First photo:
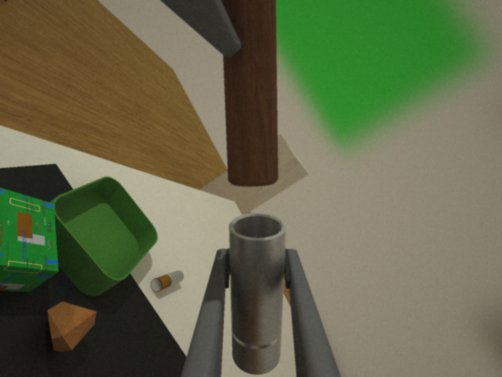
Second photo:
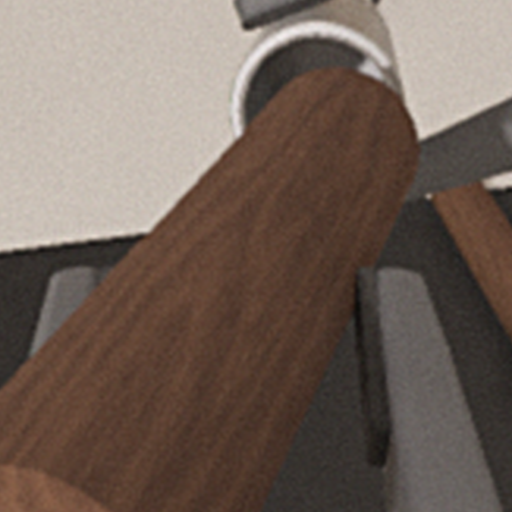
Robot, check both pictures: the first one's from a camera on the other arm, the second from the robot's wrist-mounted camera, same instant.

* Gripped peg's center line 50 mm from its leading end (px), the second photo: (241, 290)
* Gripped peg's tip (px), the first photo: (253, 183)
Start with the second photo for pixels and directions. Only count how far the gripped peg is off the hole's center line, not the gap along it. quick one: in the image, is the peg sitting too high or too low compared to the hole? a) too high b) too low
b
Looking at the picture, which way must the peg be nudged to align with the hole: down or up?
Up
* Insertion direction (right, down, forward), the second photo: [0.11, -0.06, 0.99]
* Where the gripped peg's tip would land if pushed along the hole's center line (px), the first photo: (253, 228)
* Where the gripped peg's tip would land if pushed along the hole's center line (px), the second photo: (342, 116)
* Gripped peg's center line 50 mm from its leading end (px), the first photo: (249, 43)
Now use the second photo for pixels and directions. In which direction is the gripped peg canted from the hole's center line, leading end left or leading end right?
Right
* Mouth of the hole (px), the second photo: (317, 111)
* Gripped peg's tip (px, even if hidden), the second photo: (341, 142)
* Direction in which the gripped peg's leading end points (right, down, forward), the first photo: [0.03, 0.99, 0.16]
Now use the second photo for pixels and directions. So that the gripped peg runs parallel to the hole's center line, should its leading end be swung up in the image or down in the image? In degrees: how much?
Down, 5°
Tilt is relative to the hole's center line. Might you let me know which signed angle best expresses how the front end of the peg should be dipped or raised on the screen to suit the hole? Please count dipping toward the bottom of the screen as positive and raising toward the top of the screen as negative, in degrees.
+5°
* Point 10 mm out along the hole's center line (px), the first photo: (257, 202)
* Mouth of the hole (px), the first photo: (257, 224)
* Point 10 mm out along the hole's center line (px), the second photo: (315, 123)
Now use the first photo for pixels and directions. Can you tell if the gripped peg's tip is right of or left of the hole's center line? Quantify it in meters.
Left, 0.0018 m
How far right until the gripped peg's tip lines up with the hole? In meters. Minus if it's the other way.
0.0018
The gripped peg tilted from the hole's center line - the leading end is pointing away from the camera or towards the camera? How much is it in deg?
Towards, 11°
